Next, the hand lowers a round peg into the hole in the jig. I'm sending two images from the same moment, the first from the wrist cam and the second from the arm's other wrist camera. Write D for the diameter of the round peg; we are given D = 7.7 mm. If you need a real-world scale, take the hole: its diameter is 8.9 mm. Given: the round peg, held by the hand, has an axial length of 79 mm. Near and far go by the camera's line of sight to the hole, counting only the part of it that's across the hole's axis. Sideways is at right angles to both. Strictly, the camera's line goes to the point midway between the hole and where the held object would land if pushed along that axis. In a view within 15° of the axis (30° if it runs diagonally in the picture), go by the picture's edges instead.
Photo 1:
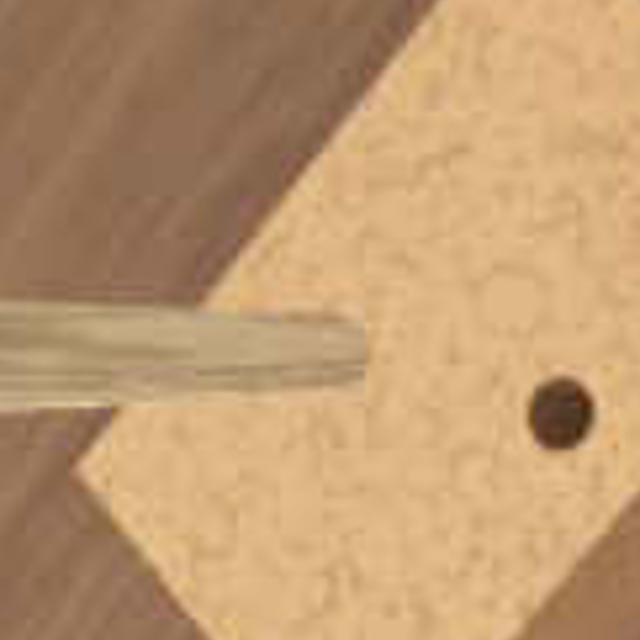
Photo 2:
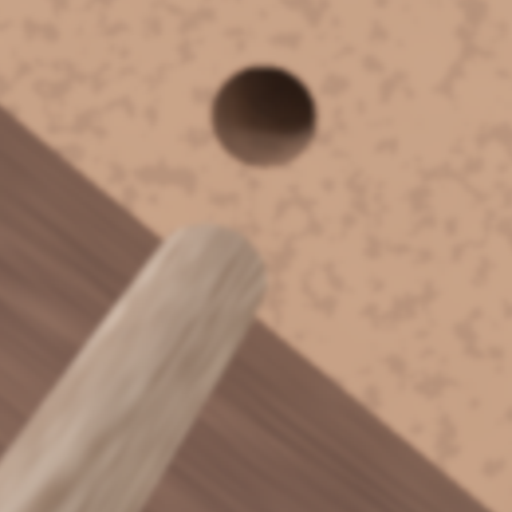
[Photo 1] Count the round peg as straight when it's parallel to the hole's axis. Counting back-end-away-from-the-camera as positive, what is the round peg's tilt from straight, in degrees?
-6 degrees
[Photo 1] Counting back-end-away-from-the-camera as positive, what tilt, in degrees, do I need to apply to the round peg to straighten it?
6 degrees
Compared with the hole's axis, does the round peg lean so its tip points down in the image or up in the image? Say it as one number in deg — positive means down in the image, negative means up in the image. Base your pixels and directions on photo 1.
-4
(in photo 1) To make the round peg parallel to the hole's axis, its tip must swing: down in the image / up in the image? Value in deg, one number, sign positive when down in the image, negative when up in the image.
4
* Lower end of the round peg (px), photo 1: (333, 355)
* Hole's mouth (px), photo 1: (560, 414)
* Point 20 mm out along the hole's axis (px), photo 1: (468, 403)
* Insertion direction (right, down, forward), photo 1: [0.37, 0.08, 0.92]
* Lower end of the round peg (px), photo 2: (209, 278)
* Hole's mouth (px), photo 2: (264, 116)
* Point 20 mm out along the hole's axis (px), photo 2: (226, 176)
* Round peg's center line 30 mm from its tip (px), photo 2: (71, 484)
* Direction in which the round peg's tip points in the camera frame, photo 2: [0.04, -0.24, 0.97]
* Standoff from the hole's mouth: 45 mm
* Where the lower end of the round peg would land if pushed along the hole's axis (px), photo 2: (298, 121)
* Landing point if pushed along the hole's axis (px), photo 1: (564, 389)
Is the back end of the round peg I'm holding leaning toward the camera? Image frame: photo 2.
No.
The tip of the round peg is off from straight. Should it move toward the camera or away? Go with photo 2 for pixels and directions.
away
